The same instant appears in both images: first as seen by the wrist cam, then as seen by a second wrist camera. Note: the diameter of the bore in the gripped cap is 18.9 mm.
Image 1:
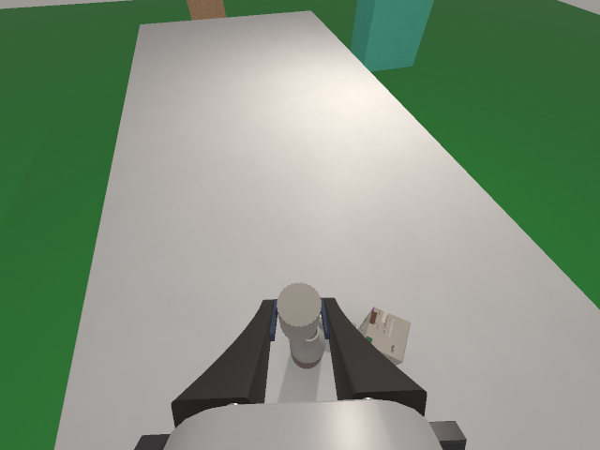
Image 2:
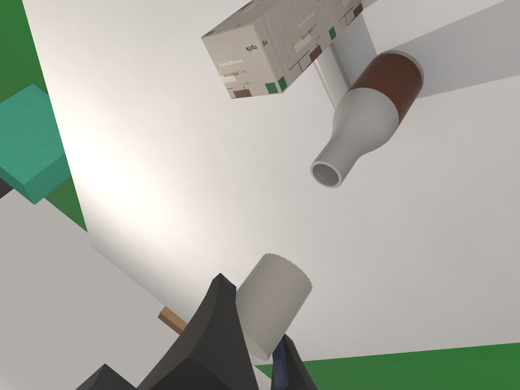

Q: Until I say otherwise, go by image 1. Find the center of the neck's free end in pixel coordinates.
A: x=308, y=330
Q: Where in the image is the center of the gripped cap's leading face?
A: x=299, y=321
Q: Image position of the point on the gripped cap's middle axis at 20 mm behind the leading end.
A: x=299, y=310
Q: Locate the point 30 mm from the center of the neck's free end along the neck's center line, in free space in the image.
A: x=309, y=319
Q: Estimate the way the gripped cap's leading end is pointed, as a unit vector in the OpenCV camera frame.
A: [-0.02, 0.60, 0.80]
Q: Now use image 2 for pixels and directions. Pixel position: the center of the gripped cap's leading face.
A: x=286, y=273
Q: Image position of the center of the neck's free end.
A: x=325, y=175
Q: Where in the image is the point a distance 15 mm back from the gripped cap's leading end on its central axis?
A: x=265, y=303
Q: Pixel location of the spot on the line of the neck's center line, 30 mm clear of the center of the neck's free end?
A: x=295, y=217
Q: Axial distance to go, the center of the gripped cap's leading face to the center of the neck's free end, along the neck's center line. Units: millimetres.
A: 56 mm
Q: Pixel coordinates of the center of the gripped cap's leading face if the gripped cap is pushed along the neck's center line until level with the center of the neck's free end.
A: x=346, y=182
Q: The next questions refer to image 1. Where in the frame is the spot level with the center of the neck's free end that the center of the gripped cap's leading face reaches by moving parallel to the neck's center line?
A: x=299, y=340
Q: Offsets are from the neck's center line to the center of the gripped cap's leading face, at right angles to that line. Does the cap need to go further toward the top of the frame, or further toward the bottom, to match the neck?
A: Further toward the top
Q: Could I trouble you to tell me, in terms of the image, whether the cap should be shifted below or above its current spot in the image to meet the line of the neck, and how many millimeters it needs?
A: Above, 8 mm
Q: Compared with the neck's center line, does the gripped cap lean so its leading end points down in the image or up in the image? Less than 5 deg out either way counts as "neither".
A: neither
